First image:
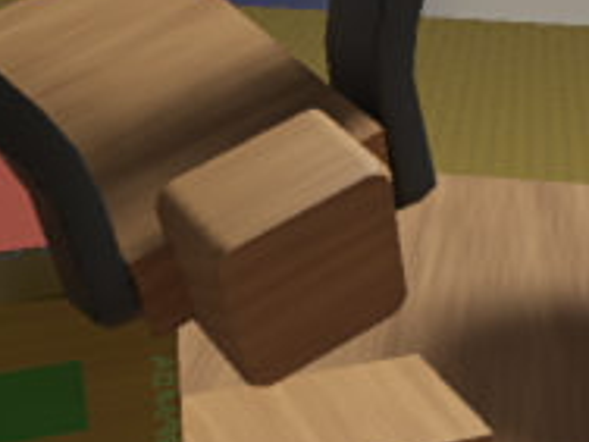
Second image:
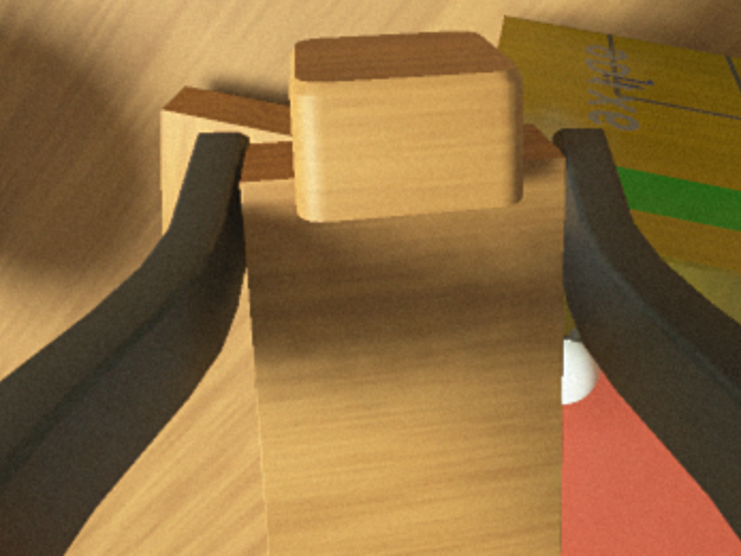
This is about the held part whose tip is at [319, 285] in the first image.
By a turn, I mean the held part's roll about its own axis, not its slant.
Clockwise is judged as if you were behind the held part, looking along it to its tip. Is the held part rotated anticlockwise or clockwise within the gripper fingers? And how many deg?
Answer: clockwise, 7.1°

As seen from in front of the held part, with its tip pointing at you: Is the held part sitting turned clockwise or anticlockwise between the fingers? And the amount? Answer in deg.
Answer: anticlockwise, 7.1°
